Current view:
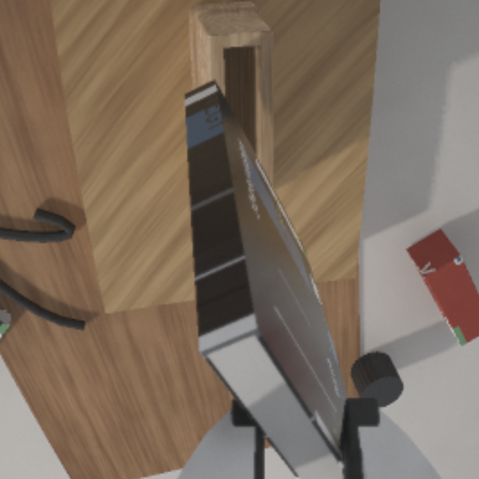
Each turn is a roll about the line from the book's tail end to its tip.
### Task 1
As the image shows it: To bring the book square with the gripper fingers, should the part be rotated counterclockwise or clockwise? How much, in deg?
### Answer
24° clockwise

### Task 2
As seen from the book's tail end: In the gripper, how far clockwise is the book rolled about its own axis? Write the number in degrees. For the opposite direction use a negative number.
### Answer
-24

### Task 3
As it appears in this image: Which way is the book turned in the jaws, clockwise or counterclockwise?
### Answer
counterclockwise
